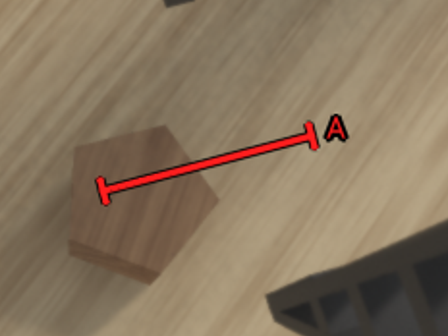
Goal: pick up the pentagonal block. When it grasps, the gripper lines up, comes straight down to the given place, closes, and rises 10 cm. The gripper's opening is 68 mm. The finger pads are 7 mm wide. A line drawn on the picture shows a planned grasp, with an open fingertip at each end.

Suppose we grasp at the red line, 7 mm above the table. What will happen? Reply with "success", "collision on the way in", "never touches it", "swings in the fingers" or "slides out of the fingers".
collision on the way in
